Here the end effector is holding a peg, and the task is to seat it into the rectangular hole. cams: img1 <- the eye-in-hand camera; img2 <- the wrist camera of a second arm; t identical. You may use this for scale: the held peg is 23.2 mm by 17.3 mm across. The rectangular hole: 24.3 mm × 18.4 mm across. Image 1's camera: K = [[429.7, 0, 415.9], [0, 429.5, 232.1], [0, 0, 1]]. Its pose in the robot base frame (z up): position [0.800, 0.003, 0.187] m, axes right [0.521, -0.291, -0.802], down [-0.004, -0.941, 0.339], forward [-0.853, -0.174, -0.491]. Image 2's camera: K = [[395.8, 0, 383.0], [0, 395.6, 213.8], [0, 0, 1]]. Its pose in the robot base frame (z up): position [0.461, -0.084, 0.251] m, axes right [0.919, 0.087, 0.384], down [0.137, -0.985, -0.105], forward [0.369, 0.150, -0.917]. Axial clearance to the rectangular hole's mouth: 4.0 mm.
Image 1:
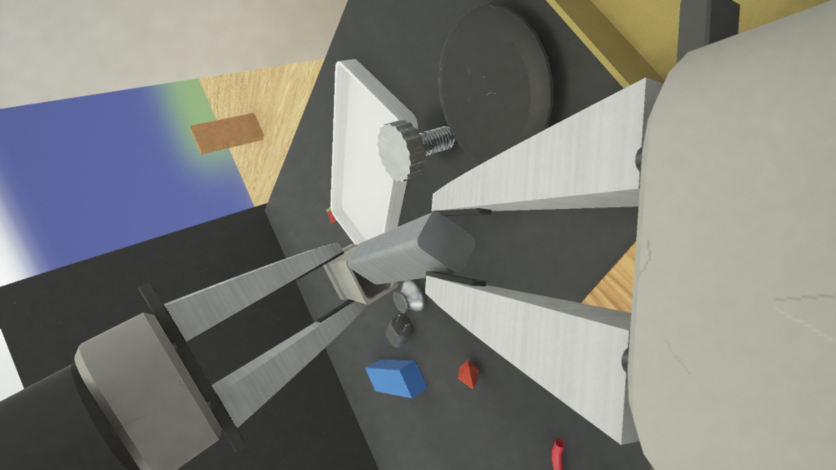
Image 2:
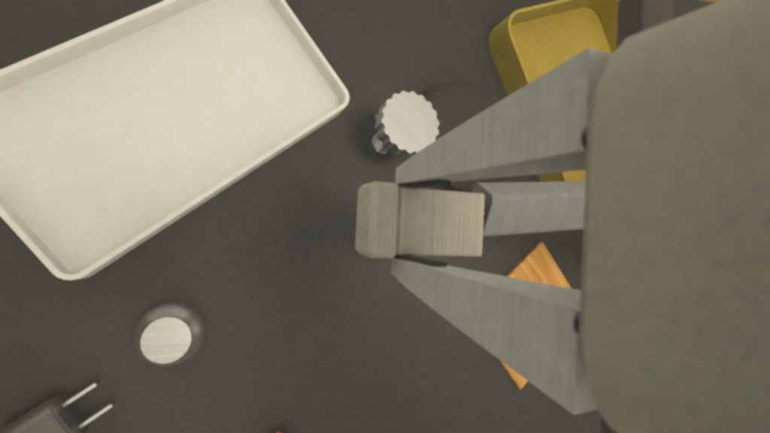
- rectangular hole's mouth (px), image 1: (372, 274)
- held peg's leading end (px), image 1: (369, 263)
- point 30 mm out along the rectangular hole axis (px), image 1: (392, 276)
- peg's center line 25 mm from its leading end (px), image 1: (385, 259)
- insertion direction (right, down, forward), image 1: [-0.44, 0.05, 0.90]
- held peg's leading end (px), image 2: (477, 209)
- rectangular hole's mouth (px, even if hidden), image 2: (470, 224)
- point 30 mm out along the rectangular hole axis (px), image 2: (522, 227)
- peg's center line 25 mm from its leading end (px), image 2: (519, 207)
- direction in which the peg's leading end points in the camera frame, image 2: [-0.93, 0.04, -0.36]
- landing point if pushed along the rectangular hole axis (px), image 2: (470, 209)
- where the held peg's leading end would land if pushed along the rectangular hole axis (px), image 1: (367, 263)
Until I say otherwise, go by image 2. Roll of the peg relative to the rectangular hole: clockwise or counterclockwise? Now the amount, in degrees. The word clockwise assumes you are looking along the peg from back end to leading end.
29° counterclockwise
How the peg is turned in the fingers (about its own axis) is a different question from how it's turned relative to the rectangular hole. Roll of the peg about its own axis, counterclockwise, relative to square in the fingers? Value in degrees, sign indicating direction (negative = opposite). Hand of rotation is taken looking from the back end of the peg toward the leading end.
-29
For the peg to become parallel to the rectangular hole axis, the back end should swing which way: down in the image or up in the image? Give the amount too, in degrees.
5° down
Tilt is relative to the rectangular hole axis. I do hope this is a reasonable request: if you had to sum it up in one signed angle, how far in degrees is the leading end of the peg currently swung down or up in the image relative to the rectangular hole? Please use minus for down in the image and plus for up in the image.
-5°
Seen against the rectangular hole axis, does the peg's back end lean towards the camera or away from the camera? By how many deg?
3° away
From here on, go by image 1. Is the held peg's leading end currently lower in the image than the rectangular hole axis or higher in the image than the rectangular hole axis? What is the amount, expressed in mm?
6.3 mm higher
